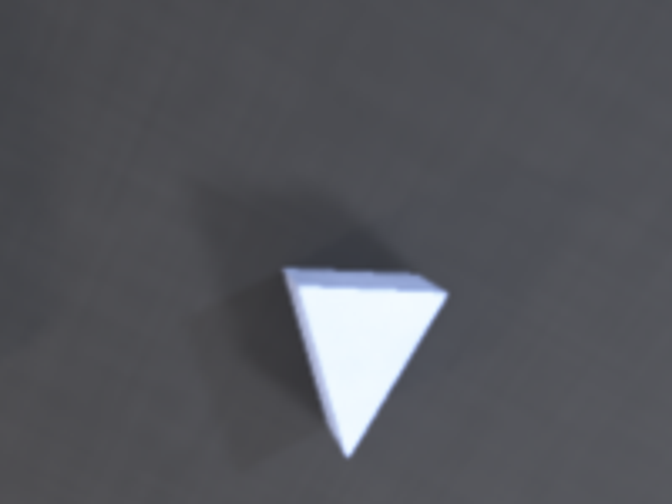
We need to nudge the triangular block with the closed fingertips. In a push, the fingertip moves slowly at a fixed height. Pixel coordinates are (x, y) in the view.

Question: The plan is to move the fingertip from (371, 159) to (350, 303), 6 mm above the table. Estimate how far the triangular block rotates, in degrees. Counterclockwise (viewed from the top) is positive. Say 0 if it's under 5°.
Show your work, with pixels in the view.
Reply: In the view, it goes mostly down.
The center of mass is at (353, 337). Projected to the push's height, it's at (347, 330).
The push's line passes through the center of mass.
Pushing down, through the center of mass, slides it with almost no turn.
Answer: 0
